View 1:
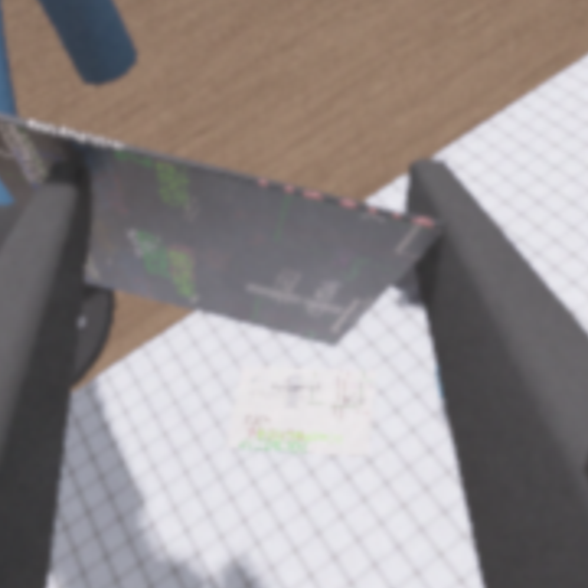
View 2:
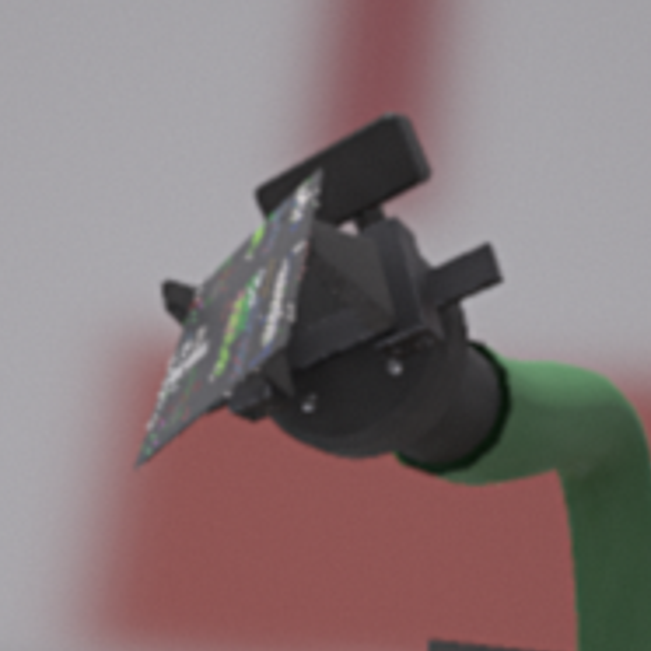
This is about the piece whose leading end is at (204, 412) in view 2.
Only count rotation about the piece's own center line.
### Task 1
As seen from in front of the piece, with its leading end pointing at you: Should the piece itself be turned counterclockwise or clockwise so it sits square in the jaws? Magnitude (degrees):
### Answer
14.4° clockwise

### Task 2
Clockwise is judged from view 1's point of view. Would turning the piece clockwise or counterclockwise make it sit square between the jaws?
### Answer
Counterclockwise

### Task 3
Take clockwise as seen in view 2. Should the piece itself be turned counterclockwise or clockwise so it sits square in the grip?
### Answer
Clockwise
